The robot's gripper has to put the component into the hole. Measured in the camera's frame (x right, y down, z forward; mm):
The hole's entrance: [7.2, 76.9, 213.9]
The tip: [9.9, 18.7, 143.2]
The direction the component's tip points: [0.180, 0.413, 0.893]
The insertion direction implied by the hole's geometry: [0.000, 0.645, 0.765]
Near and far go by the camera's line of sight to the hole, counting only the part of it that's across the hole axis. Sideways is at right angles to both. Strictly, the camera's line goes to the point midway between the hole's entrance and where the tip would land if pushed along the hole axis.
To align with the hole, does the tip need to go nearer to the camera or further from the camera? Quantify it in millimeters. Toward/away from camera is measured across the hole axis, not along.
0.8 mm further

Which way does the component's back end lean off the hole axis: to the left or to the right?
left

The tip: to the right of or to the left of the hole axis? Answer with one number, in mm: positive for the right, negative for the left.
2.8

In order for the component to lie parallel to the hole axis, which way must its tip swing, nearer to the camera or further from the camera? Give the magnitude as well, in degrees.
16° nearer
